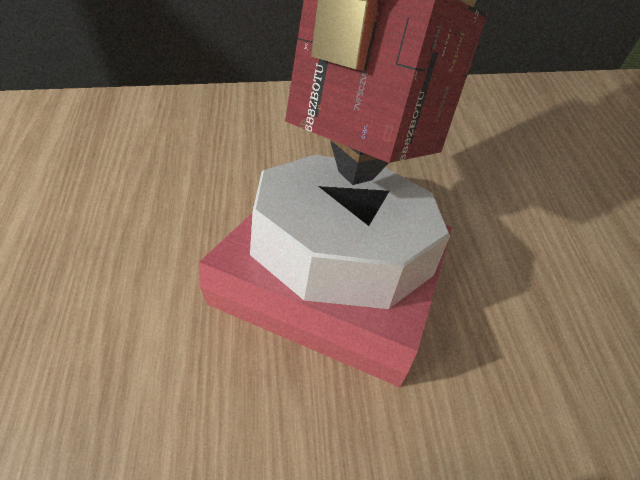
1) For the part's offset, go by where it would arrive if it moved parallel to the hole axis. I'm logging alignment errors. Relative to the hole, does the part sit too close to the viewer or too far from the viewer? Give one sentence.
It sits too far from the viewer.
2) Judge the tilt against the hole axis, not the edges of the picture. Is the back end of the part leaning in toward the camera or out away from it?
away
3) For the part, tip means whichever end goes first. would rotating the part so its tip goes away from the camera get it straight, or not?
yes
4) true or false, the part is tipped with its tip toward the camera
true
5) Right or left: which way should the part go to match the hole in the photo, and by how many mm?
Right, 4.4 mm
